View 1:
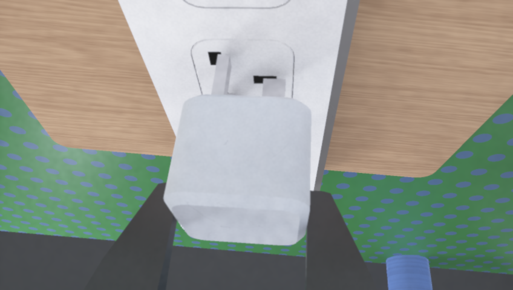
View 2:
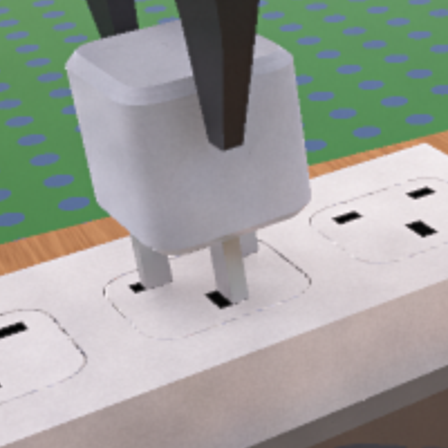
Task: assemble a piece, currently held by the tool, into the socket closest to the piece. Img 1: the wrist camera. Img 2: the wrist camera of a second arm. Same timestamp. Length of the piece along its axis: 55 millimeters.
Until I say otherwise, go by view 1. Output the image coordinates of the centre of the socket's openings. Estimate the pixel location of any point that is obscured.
[244, 79]

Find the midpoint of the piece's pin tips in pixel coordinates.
[254, 80]

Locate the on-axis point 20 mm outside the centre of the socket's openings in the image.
[240, 124]

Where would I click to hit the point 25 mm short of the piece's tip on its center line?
[247, 139]

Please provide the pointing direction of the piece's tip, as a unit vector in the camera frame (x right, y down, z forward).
[0.08, -0.87, 0.49]

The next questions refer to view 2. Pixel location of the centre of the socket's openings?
[207, 285]

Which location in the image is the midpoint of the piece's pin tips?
[218, 283]

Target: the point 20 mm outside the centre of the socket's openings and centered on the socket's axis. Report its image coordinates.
[194, 207]

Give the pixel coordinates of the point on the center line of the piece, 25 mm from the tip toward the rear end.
[200, 183]

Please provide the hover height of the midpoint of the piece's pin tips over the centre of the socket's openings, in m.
0.0017

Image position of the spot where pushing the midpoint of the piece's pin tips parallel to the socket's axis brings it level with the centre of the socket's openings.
[220, 290]

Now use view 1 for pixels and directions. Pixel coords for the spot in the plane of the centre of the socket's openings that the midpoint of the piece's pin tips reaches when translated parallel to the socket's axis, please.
[254, 77]

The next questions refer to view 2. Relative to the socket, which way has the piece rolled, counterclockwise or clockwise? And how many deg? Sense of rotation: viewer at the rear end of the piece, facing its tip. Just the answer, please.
0°

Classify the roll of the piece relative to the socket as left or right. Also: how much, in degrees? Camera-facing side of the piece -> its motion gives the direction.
0°

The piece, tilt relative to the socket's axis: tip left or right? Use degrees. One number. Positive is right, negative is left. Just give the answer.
1

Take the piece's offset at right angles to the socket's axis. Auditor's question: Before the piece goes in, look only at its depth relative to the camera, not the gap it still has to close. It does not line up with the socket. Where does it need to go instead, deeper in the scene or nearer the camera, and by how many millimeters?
Deeper in the scene, 2.9 mm

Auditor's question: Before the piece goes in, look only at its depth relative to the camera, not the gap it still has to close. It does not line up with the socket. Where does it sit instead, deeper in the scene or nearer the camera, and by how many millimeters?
Nearer the camera, 2.9 mm

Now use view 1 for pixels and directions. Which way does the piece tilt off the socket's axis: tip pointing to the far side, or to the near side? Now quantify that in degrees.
1° to the near side

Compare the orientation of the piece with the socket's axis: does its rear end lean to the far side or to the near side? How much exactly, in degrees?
1° to the far side

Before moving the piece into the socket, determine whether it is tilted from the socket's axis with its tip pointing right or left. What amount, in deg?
1° right

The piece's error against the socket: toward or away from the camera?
Toward

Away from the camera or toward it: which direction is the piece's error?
Toward the camera.
